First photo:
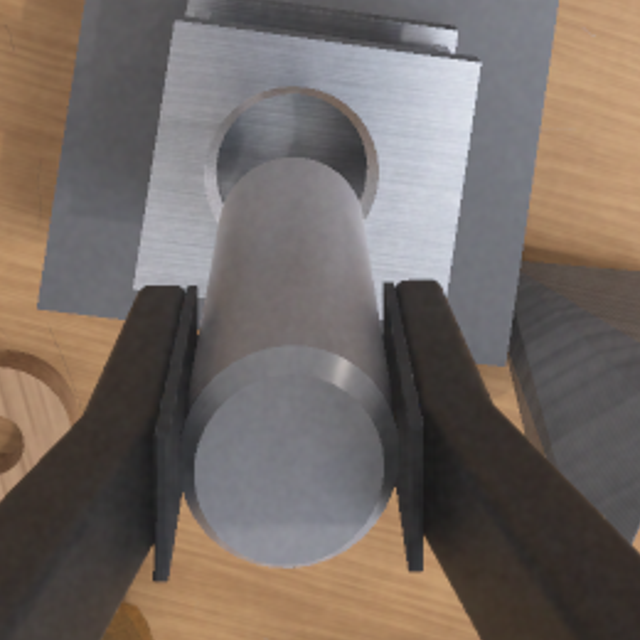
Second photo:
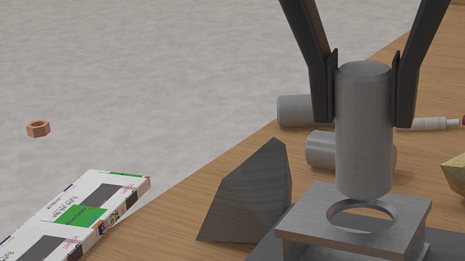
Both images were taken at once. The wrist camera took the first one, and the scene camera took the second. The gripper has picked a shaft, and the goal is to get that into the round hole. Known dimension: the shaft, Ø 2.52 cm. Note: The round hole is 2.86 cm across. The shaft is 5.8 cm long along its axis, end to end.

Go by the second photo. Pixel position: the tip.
(363, 189)
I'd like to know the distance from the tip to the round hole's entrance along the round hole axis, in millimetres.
10.6
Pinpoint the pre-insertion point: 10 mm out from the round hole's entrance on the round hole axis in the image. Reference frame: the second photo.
(362, 195)
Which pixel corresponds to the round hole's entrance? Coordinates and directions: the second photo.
(361, 214)
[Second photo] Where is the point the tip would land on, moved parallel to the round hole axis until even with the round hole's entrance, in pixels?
(363, 209)
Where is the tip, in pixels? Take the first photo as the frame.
(291, 224)
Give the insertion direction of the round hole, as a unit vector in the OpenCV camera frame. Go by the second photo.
[0.07, 0.92, 0.39]
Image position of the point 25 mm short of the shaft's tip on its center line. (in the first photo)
(290, 304)
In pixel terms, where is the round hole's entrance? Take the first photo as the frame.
(292, 174)
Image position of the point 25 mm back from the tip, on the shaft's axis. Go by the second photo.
(364, 139)
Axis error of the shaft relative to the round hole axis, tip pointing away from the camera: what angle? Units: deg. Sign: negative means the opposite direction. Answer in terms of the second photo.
0
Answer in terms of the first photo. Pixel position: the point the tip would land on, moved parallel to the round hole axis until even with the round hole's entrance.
(291, 198)
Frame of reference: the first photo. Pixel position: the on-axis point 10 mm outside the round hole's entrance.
(291, 197)
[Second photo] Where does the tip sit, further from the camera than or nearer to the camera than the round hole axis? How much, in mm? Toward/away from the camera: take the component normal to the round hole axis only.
4.4 mm further
